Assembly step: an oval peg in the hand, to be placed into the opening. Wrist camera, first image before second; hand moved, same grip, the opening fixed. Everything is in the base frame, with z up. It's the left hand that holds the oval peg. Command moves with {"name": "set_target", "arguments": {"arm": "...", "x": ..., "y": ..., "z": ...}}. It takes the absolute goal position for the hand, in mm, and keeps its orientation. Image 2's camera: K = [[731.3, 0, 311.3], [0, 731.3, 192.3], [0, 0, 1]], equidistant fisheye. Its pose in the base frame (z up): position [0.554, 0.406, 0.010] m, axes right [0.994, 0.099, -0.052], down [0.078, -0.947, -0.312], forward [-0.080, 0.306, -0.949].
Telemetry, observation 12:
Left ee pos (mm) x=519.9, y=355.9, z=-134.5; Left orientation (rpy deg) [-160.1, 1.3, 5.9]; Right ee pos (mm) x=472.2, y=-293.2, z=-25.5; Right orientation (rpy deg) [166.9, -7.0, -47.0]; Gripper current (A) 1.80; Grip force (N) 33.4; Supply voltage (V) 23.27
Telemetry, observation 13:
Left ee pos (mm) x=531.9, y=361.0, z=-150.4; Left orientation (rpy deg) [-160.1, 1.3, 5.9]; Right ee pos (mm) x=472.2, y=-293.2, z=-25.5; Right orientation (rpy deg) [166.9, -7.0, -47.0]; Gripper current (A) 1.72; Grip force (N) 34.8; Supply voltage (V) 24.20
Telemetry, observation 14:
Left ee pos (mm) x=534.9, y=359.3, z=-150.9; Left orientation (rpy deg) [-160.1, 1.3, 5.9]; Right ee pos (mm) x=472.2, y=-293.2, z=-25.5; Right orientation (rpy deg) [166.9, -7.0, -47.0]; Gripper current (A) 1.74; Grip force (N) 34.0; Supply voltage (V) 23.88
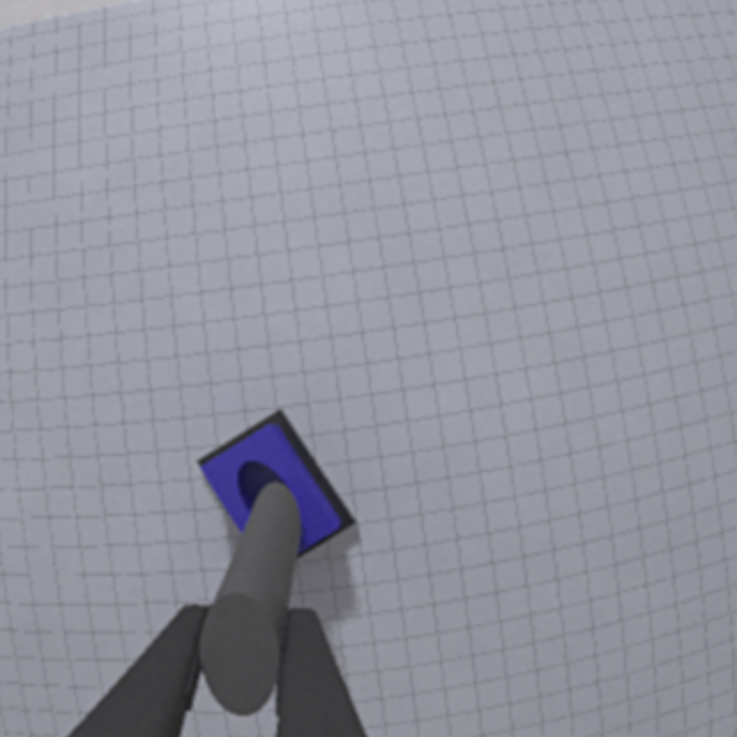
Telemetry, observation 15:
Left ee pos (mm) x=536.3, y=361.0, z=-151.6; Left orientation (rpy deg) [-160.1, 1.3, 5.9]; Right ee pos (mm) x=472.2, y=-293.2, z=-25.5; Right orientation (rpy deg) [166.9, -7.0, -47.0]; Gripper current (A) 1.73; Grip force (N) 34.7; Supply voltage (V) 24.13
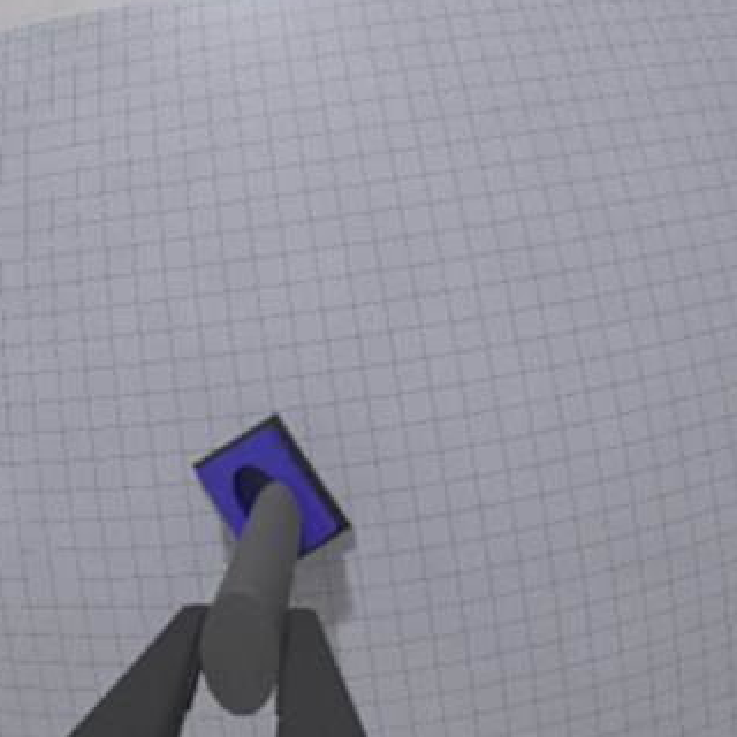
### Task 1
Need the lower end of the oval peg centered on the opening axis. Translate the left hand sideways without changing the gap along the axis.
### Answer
{"name": "set_target", "arguments": {"arm": "left", "x": 530.9, "y": 367.1, "z": -151.6}}

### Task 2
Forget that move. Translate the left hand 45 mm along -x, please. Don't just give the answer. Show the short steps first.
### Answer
Now at x=536.3, y=361.0, z=-151.6
Move by x=-45.0, y=0.0, z=0.0
x: 536.3 - 45.0 = 491.3
y: 361.0 + 0.0 = 361.0
z: -151.6 + 0.0 = -151.6
So: {"name": "set_target", "arguments": {"arm": "left", "x": 491.3, "y": 361.0, "z": -151.6}}

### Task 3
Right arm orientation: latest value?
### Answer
[166.9, -7.0, -47.0]

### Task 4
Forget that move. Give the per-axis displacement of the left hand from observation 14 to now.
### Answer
x=1.4, y=1.7, z=-0.7
